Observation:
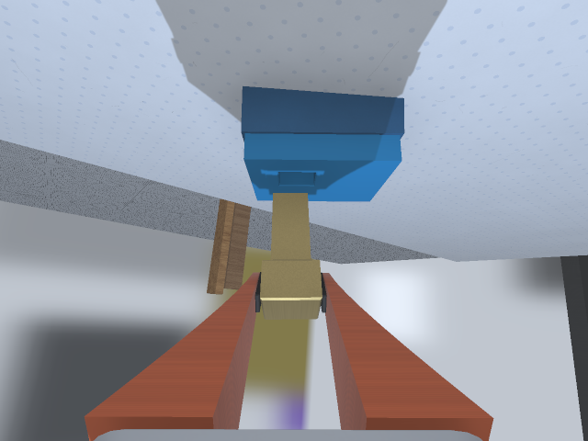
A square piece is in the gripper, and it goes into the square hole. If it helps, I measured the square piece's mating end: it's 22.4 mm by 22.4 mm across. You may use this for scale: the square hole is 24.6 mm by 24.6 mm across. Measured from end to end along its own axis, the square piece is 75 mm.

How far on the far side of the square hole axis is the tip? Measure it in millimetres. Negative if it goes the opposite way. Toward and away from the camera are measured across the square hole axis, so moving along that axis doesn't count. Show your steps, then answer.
Tip at (290, 202), square hole at (297, 179)
Gap along the axis ≈ 16.5 mm
Pushed straight in, it lands at (290, 179)
Its miss has a component of 0.1 px away from the camera
Scale that way ≈ 0.54 px/mm
Offset = 0.1 / 0.54 = 0.2 mm
So: 0.2
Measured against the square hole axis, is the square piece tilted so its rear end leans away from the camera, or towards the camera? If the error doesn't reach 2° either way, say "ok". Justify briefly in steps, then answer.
If it were straight, the square piece would be seen about 73° from end-on
It's seen about 51° from end-on
Its rear end leans 73 - 51 = 22° towards the camera, so its tip points away from the camera
So: Towards
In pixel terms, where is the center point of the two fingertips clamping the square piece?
(291, 279)
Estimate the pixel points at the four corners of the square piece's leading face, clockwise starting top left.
(274, 192), (305, 192), (304, 211), (276, 211)
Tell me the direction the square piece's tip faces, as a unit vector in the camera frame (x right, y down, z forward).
[-0.01, -0.82, 0.58]
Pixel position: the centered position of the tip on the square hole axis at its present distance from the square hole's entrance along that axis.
(296, 202)
